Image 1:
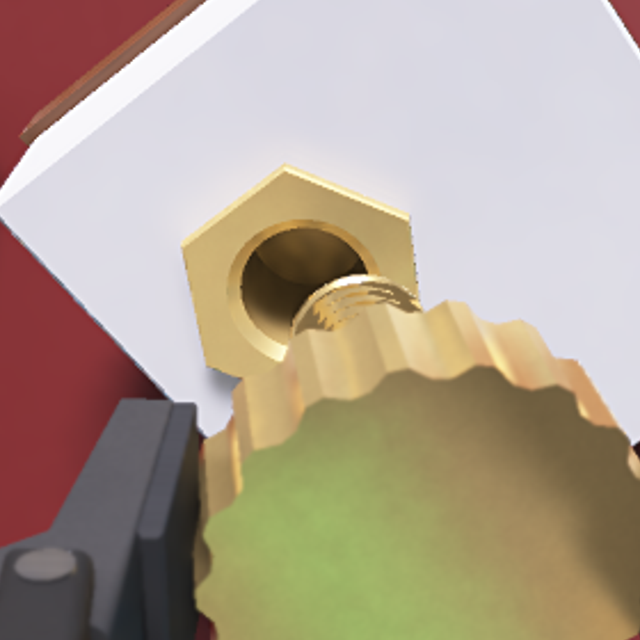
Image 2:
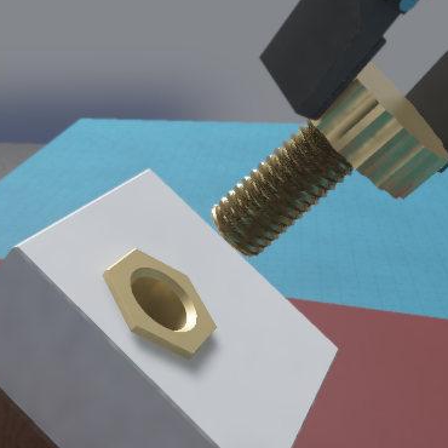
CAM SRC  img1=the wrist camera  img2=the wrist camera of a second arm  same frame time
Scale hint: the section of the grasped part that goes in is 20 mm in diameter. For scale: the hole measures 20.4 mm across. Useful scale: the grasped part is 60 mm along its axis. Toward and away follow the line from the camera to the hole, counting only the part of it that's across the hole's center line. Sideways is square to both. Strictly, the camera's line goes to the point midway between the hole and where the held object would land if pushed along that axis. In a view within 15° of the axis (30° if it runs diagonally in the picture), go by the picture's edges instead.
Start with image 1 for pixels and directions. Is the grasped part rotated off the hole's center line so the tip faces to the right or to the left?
left
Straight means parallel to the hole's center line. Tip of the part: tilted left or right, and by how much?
Left by 7°
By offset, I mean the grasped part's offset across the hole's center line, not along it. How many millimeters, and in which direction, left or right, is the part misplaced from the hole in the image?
8 mm, right
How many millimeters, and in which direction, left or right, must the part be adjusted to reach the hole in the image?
8 mm, left
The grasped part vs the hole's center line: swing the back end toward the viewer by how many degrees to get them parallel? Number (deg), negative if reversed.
1
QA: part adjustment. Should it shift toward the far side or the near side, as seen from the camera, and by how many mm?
Far side, 4 mm
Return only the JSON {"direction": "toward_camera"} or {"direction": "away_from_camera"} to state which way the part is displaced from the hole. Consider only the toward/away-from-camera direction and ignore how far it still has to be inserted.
{"direction": "toward_camera"}
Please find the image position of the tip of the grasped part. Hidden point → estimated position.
(360, 338)
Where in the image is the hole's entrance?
(305, 294)
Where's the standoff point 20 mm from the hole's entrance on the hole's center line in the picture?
(302, 345)
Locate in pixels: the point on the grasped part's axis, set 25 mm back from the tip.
(387, 422)
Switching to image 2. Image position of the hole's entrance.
(163, 298)
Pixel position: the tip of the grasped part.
(233, 232)
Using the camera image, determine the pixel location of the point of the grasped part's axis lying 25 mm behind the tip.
(295, 177)
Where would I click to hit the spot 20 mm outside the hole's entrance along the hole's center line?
(203, 255)
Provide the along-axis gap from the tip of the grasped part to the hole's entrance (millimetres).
28
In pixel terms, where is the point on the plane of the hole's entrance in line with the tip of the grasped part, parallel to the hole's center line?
(178, 291)
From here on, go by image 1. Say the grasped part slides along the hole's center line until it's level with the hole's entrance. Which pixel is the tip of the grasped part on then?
(358, 268)
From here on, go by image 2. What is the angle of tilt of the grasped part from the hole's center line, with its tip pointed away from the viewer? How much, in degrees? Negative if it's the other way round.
-4
